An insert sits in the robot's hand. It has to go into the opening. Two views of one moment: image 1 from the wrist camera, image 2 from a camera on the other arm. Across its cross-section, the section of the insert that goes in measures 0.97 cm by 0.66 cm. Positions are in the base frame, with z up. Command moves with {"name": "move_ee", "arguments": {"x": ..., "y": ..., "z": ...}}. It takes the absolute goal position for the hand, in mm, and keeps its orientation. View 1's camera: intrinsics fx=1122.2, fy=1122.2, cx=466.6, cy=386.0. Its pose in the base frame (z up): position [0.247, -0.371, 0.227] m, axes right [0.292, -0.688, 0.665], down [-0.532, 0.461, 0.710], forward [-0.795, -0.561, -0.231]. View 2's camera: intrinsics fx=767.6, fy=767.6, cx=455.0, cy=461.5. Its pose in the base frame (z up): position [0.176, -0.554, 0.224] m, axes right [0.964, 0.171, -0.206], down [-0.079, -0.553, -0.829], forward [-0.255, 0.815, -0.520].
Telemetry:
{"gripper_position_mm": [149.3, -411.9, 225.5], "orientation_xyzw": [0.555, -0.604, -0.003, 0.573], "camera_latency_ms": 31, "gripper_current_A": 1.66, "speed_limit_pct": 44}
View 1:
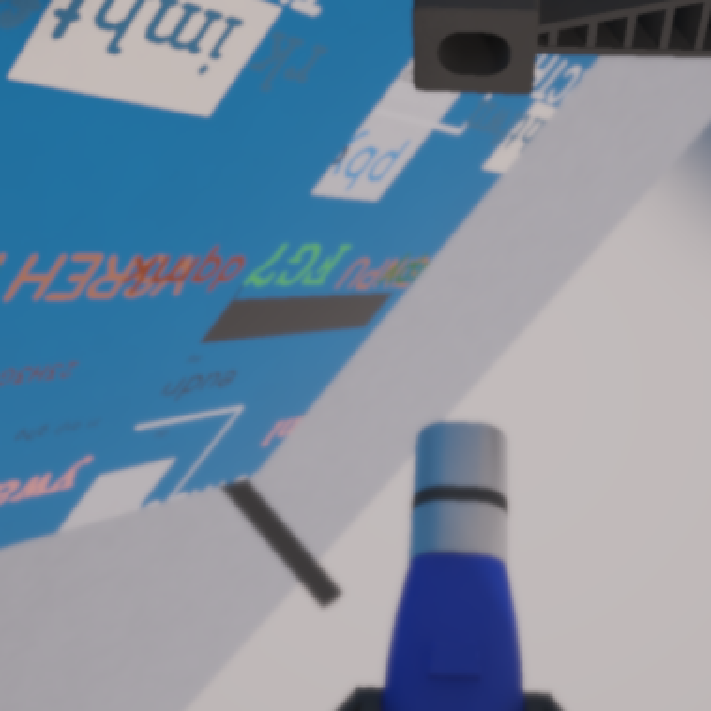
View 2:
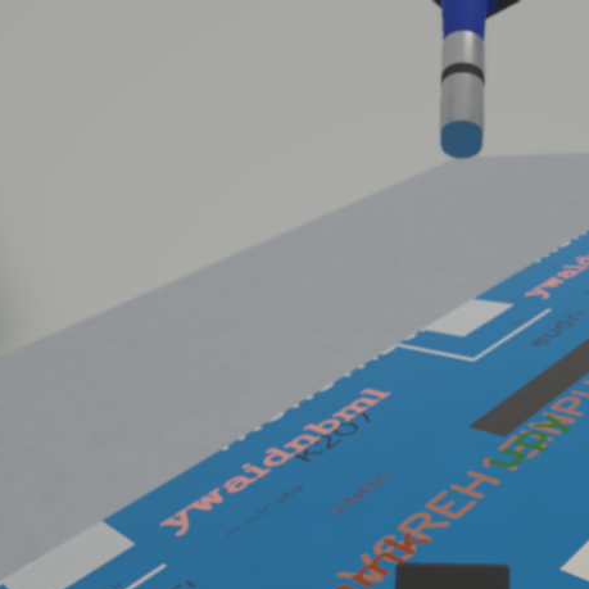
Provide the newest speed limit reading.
44%
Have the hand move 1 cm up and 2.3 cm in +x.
{"name": "move_ee", "arguments": {"x": 172.3, "y": -411.9, "z": 235.5}}
